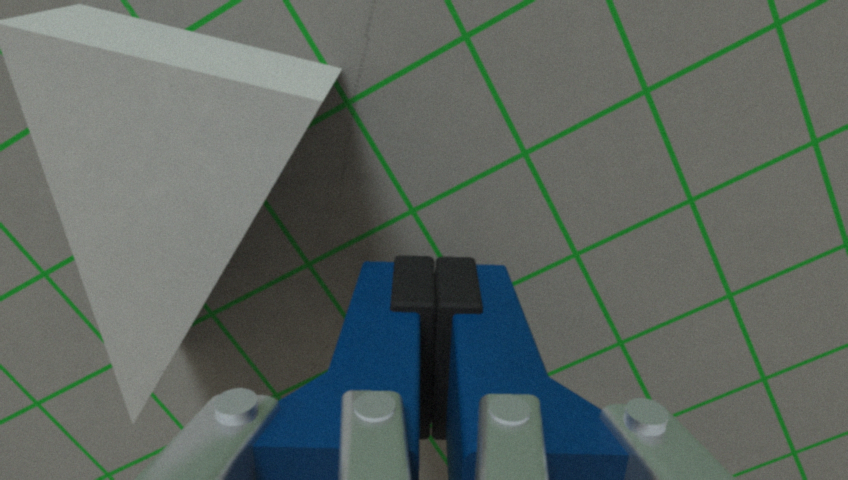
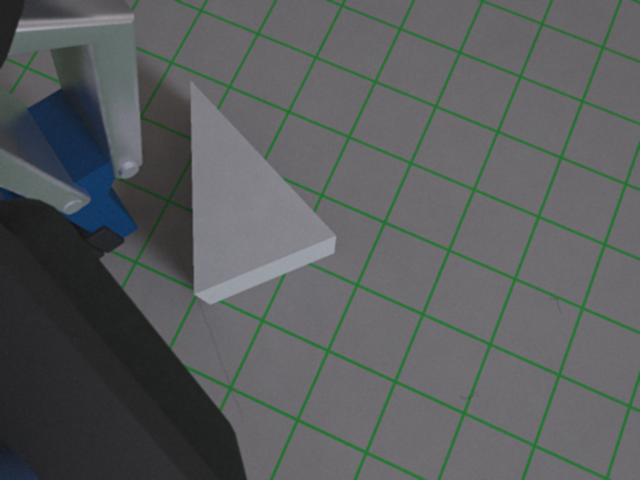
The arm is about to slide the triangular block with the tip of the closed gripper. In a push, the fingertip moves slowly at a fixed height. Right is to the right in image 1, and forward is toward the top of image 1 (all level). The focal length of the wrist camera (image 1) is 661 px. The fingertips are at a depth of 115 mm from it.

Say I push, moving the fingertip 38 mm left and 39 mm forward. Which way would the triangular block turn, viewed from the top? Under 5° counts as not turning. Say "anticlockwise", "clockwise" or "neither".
anticlockwise

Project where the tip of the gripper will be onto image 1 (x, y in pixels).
[181, 98]
